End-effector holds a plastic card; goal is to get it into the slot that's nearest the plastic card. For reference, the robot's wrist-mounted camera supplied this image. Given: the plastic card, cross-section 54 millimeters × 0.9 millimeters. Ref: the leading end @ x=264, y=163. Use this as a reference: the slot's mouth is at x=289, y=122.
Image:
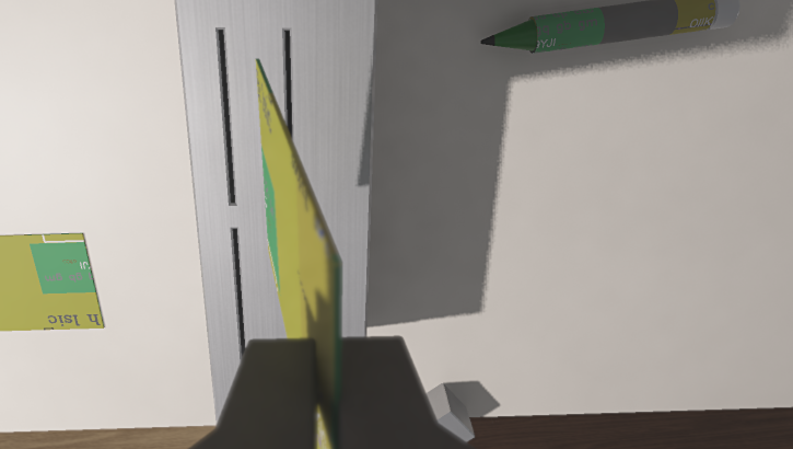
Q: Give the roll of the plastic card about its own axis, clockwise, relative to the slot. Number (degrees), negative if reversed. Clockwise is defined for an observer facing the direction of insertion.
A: -1
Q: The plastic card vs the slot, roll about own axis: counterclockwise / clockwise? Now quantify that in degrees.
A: counterclockwise, 1°
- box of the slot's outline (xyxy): [284, 32, 294, 201]
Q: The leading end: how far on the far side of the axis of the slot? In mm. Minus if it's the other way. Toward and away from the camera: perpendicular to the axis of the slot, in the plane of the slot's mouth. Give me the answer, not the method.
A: +4
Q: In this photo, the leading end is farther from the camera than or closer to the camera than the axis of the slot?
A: farther
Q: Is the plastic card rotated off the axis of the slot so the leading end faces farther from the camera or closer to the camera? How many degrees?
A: closer, 2°
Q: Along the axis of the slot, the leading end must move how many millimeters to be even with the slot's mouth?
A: Hard to tell from nearly end-on: about 22 to 40 mm. A look from the side would help.
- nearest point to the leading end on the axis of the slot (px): x=280, y=153
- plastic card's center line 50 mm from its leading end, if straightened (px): x=231, y=251
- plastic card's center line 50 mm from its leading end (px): x=294, y=275
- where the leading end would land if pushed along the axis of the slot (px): x=276, y=130
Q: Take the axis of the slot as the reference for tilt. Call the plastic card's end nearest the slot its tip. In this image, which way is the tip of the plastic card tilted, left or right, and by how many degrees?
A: Left, 14 degrees
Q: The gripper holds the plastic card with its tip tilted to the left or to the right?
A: The tip is tilted to the left.
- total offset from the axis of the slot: 5 mm
